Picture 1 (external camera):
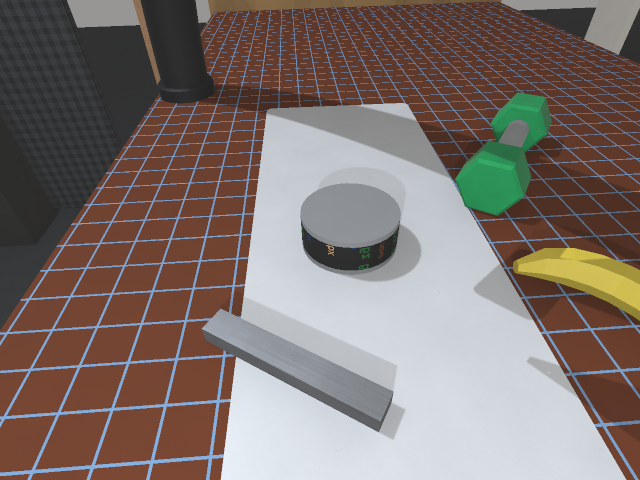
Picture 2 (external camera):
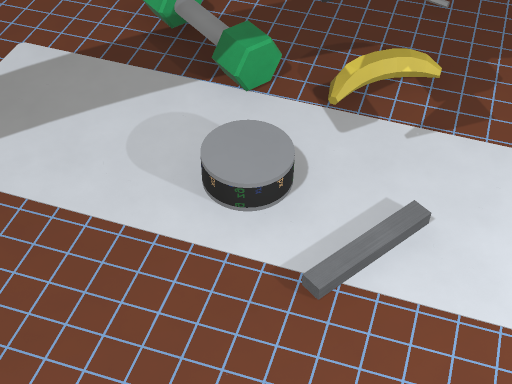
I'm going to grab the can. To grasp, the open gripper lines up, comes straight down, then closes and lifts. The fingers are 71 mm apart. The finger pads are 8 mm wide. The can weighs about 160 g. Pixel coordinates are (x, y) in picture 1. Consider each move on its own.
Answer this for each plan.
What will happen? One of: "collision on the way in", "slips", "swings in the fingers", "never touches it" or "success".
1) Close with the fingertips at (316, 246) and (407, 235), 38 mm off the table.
never touches it
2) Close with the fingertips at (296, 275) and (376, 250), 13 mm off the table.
collision on the way in
